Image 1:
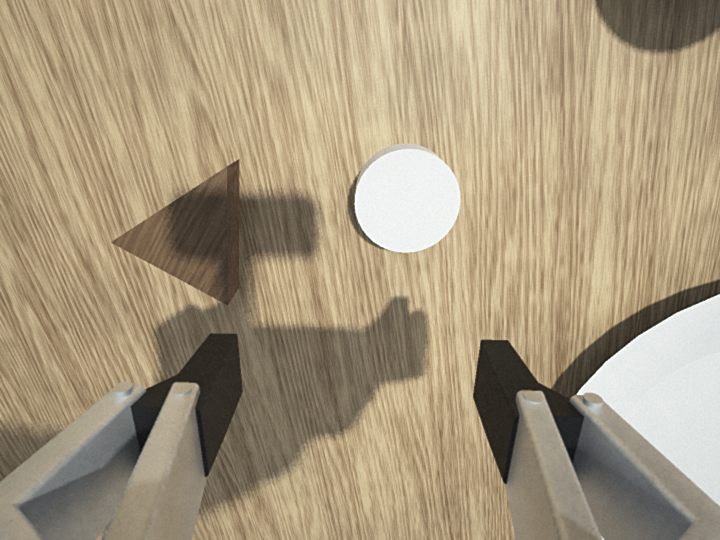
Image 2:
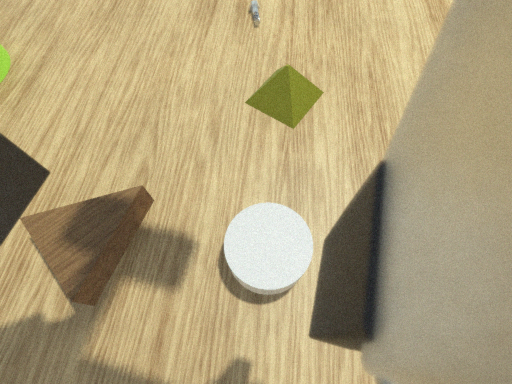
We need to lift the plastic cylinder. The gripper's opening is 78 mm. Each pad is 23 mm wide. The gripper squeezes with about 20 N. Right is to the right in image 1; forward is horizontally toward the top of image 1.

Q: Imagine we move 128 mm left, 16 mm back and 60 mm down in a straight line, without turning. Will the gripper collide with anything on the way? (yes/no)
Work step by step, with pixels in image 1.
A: Path of the gripper's tip: (358, 366) to (86, 319)
Height above the table: 110 mm to 50 mm
Nothing is in the way.
Answer: no
